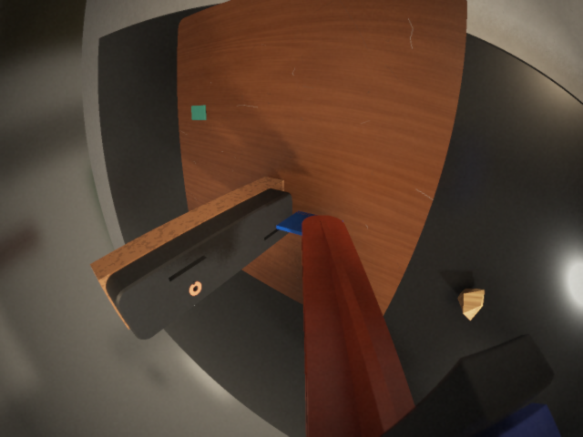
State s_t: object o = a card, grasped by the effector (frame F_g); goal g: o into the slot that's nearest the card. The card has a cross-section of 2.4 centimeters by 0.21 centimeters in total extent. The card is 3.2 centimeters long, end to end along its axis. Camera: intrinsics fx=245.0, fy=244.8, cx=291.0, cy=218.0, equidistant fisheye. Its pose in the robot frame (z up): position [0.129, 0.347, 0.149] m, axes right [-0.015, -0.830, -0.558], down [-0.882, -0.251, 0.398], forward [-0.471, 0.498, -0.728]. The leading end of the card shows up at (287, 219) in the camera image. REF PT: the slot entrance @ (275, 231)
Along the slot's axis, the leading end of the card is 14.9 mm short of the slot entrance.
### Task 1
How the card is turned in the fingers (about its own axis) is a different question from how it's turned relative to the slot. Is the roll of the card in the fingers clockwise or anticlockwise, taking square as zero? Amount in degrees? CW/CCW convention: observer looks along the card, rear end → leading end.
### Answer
0°
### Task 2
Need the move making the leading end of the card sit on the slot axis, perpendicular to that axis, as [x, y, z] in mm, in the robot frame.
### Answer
[-16.5, 0.0, -5.7]
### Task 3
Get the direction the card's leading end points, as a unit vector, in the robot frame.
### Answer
[-0.05, 1.00, 0.01]
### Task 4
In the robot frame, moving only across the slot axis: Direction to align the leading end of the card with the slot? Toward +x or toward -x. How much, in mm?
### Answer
-x, 16 mm
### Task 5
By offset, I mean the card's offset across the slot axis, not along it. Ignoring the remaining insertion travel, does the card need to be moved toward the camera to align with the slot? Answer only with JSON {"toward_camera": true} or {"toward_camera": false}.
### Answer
{"toward_camera": false}
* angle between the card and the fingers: 57°
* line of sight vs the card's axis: 58°
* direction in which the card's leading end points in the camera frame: [-0.83, -0.20, 0.51]
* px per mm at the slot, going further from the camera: 0.8
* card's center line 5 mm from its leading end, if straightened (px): (294, 221)
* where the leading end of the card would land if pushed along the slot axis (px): (268, 213)
